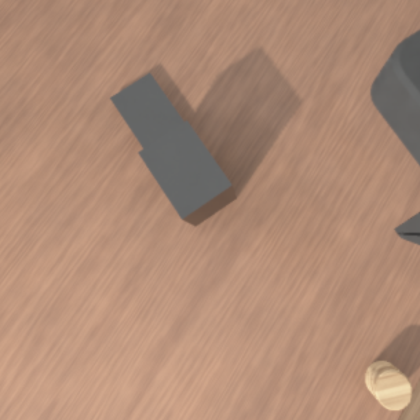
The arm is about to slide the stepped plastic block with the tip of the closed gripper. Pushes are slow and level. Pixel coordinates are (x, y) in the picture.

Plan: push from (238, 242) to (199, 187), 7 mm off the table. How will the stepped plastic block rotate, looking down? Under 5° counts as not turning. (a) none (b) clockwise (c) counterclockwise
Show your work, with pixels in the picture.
In the picture, it goes mostly up.
The center of mass is at (184, 166). Projected to the push's height, it's at (189, 172).
The push's line passes through the center of mass.
Pushing up, through the center of mass, slides it with almost no turn.
Answer: a
